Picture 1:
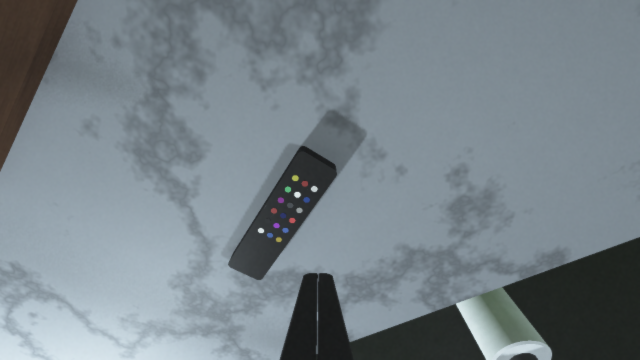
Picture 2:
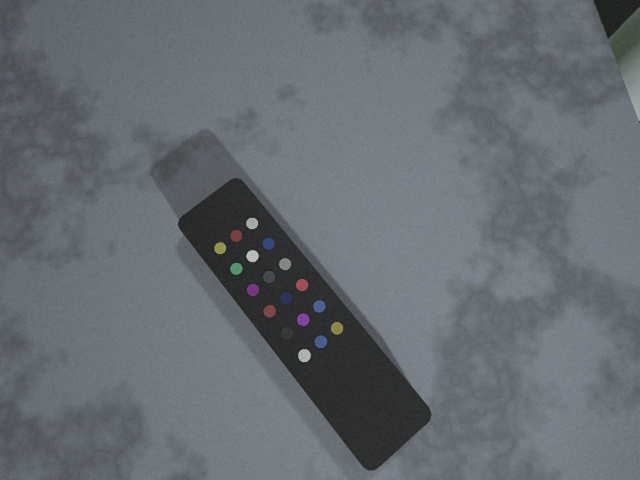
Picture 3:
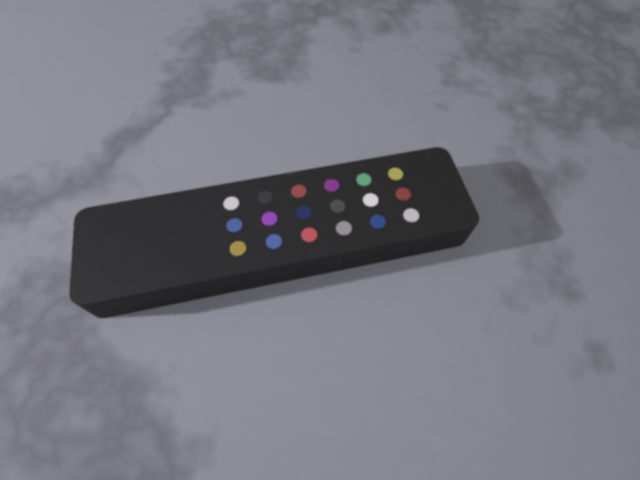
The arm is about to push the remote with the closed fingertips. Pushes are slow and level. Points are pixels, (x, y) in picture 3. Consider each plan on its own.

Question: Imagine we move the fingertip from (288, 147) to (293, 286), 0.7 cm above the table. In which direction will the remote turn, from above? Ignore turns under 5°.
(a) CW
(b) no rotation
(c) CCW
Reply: a

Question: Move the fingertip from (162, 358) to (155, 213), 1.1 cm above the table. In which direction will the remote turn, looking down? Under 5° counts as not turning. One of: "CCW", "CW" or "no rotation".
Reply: CW

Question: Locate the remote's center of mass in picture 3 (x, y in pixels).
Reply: (279, 227)
